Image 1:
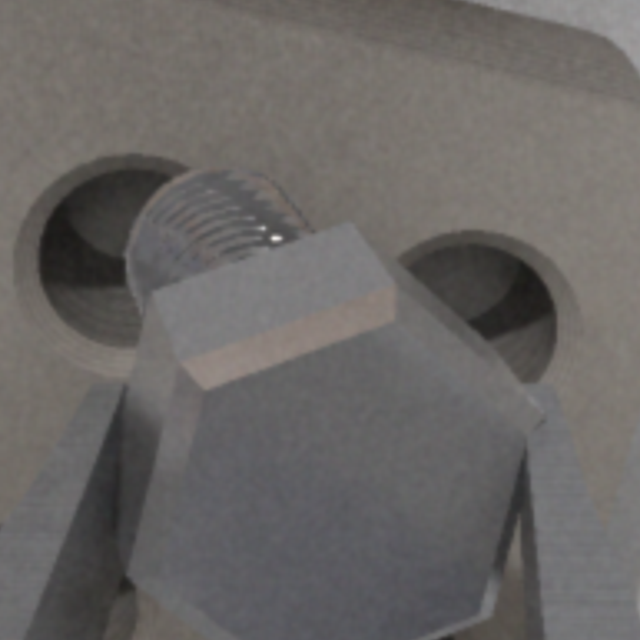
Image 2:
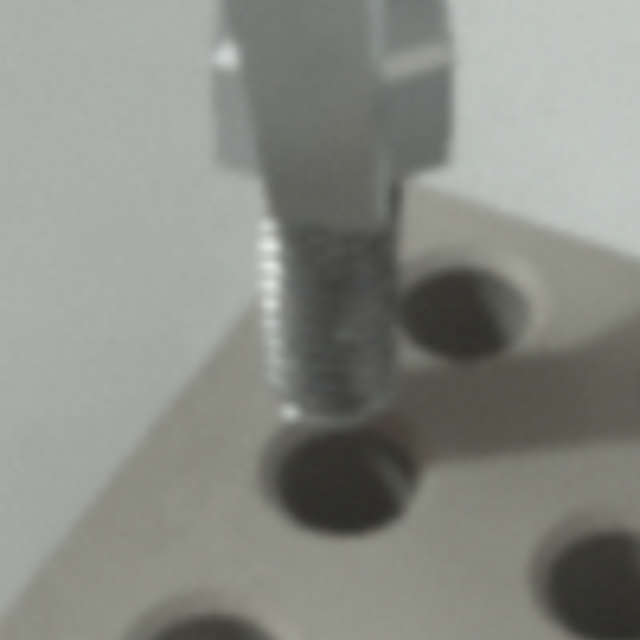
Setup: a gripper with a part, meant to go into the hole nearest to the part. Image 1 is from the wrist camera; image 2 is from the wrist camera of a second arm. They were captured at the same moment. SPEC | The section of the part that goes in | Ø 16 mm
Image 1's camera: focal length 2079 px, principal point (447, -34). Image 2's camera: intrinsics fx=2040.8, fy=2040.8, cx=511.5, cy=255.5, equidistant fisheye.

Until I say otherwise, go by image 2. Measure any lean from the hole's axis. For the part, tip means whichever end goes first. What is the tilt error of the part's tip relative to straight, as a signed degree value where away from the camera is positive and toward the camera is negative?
-9.5°
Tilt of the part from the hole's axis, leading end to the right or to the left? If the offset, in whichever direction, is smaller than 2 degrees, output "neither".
left
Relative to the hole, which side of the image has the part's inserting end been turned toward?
Left
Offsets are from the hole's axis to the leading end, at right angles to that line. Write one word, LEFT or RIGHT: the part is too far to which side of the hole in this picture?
LEFT
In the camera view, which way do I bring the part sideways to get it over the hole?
To the right
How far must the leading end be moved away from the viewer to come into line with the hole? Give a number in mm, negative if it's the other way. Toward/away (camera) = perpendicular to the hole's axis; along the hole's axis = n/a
-8
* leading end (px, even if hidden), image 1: (216, 249)
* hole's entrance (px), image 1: (132, 267)
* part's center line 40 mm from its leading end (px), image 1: (315, 444)
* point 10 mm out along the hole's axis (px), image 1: (127, 309)
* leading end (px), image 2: (331, 388)
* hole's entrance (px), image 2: (346, 470)
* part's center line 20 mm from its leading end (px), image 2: (332, 247)
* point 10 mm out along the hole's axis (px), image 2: (343, 413)
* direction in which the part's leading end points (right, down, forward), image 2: [-0.05, 0.83, 0.56]
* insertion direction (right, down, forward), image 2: [-0.02, 0.72, 0.69]
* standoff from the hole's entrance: 5 mm
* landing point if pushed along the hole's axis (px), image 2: (333, 419)
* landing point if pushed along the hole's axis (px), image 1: (216, 228)
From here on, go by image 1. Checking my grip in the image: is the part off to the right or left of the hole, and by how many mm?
Right, 7 mm
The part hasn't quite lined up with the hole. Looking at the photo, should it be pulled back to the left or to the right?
It should be pulled back to the left.
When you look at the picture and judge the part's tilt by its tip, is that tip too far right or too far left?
The tip is too far left.
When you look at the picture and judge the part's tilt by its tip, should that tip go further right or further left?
The tip should go further right.
